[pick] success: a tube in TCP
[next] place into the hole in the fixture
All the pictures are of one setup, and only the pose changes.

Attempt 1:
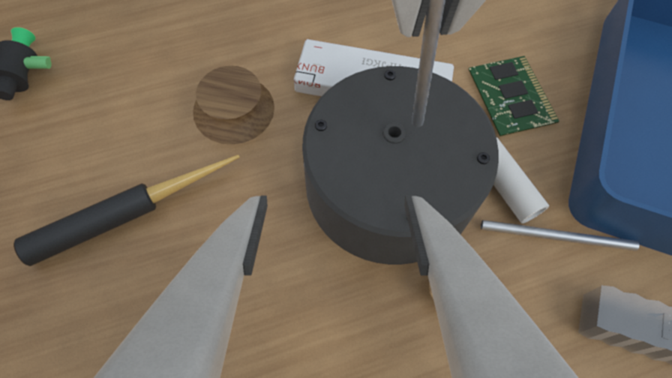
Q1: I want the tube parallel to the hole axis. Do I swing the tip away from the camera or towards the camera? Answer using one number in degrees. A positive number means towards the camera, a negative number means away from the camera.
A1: +5

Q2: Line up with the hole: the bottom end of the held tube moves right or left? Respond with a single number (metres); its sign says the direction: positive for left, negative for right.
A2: +0.0087

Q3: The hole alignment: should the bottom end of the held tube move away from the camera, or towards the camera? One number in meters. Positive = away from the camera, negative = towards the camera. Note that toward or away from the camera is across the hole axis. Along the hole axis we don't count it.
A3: +0.0023
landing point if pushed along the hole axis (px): [412, 140]

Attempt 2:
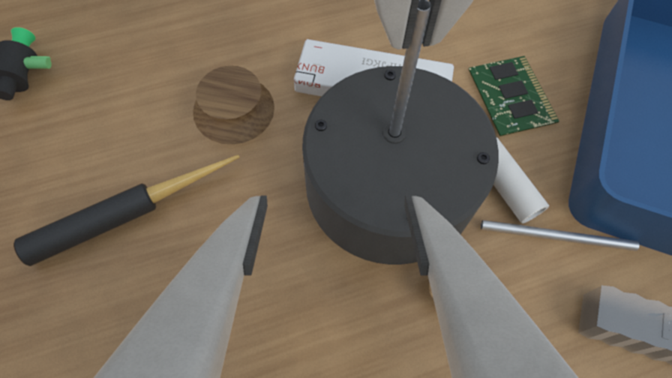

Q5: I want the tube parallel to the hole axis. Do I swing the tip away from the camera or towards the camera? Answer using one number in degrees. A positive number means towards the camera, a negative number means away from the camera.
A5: 0

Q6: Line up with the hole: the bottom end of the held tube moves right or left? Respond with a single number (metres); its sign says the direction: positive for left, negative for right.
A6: 0.0000

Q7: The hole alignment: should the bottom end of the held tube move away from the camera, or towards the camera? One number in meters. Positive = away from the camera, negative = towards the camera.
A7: 0.0000
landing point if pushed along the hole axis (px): [394, 132]

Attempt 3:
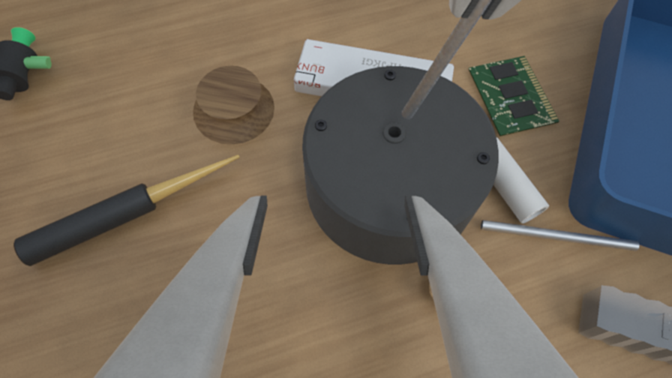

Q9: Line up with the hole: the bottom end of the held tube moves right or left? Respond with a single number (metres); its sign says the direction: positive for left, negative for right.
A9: +0.0036

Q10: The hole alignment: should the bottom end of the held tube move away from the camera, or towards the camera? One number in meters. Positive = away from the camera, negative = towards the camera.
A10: +0.0019
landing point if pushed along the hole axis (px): [401, 137]

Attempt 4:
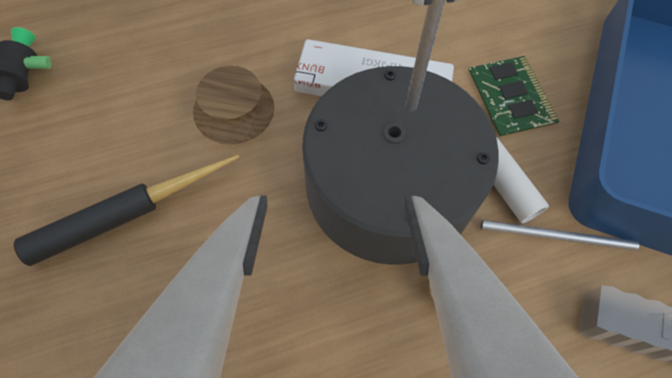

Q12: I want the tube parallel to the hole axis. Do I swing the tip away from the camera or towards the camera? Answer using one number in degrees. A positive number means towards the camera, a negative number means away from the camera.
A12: 0

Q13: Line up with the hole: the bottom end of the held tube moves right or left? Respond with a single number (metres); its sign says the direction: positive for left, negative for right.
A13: +0.0043

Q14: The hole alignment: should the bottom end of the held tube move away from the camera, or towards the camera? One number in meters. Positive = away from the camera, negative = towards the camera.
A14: -0.0019
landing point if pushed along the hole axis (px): [404, 130]

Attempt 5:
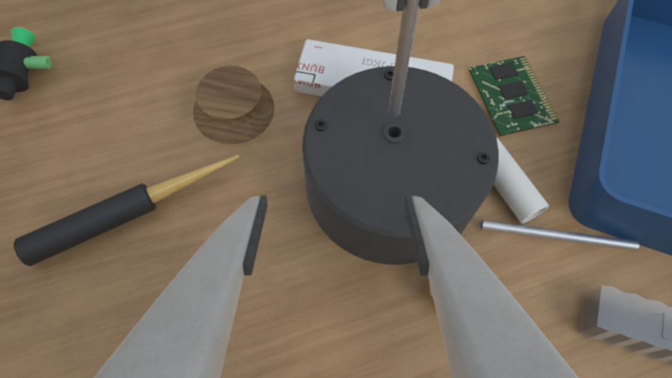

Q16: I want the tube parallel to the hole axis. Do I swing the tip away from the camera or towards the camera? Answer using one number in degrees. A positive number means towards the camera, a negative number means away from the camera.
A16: -1

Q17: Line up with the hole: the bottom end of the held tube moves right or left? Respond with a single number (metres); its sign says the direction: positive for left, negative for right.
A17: -0.0021

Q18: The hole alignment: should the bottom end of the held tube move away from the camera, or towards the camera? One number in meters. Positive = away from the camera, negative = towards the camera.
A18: +0.0009
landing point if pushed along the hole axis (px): [389, 132]

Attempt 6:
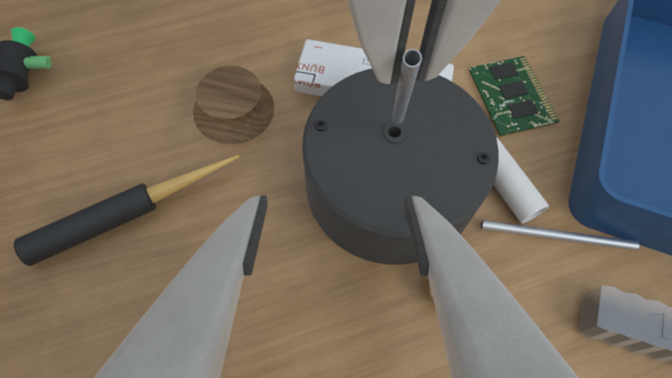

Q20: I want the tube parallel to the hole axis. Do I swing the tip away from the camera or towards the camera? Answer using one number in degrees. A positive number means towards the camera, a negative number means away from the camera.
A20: +21

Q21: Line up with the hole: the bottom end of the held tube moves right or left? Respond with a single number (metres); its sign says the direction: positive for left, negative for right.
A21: 0.0000

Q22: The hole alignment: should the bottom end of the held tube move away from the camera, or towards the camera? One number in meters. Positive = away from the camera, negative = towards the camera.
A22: +0.0034
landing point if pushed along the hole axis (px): [393, 138]

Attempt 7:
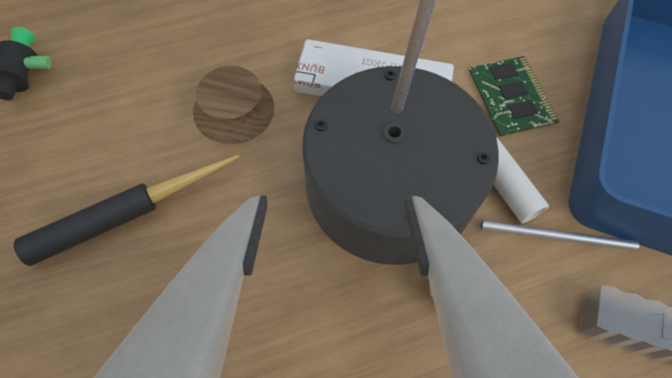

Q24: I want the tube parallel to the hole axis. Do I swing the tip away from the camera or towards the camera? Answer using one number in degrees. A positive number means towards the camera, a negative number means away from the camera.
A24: -5

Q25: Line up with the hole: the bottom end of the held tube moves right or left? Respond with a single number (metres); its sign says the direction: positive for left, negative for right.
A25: -0.0013

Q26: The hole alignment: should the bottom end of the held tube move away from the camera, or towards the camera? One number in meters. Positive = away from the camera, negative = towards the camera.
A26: +0.0006
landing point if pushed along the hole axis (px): [391, 132]

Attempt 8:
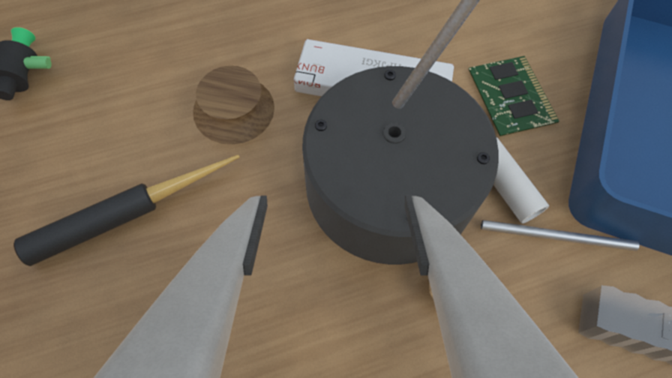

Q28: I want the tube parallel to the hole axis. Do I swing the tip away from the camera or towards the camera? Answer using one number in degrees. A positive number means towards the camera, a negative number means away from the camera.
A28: -8

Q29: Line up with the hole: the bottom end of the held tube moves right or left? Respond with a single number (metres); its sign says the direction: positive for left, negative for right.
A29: -0.0013

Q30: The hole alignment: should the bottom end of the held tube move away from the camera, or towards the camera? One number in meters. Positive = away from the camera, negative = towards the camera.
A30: -0.0002
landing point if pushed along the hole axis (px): [391, 131]
